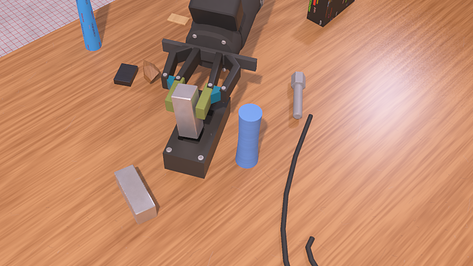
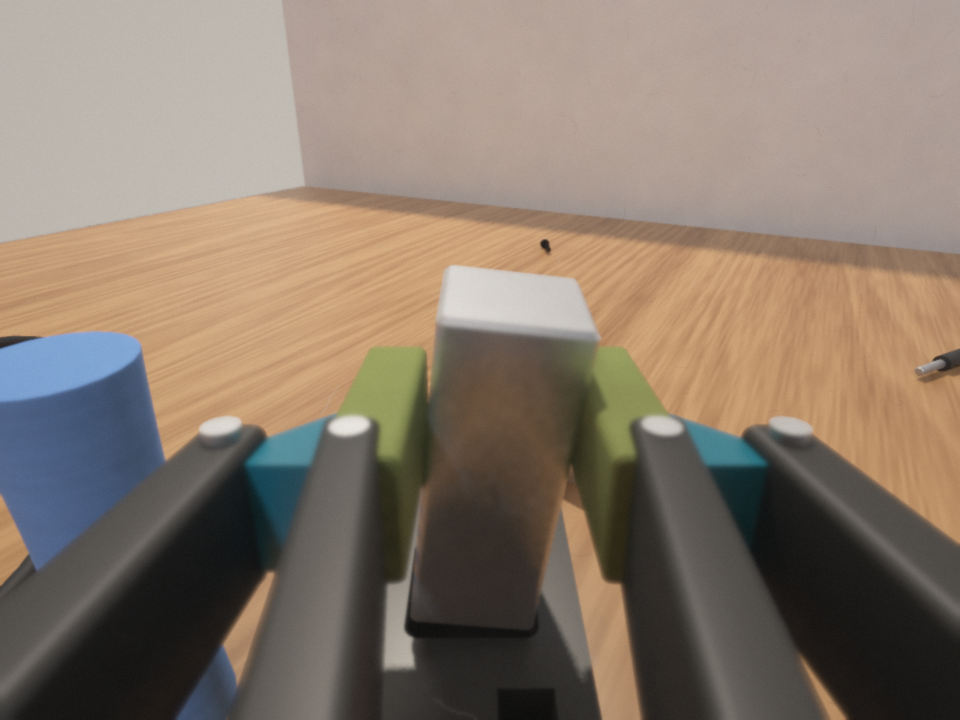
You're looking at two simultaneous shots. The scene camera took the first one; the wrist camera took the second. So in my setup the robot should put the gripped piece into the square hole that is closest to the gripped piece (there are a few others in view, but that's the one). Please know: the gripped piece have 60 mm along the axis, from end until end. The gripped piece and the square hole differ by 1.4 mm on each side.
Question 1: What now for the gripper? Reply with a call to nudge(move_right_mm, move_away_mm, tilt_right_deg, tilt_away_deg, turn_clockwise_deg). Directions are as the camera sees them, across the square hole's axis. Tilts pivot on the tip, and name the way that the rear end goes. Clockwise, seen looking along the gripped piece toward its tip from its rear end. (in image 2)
nudge(-0.1, 1.4, -7, 3, 0)
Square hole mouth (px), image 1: [191, 133]
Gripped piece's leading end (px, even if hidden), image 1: [191, 130]
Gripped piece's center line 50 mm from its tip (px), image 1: [185, 97]
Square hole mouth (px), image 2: [472, 584]
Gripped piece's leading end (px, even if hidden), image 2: [472, 578]
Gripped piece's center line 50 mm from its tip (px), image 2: [506, 354]
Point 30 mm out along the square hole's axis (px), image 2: [470, 460]
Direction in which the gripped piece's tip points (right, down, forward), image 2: [-0.11, 0.88, 0.47]
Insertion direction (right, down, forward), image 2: [0.00, 0.90, 0.43]
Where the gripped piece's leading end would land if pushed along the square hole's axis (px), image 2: [472, 590]
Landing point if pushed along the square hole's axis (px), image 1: [191, 132]
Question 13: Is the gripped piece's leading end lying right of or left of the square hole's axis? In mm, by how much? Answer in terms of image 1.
0 mm
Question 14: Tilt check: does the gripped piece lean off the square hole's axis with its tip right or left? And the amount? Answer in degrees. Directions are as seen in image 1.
Right, 5°
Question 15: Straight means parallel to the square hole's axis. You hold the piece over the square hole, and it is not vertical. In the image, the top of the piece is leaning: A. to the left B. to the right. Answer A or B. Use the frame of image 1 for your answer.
A
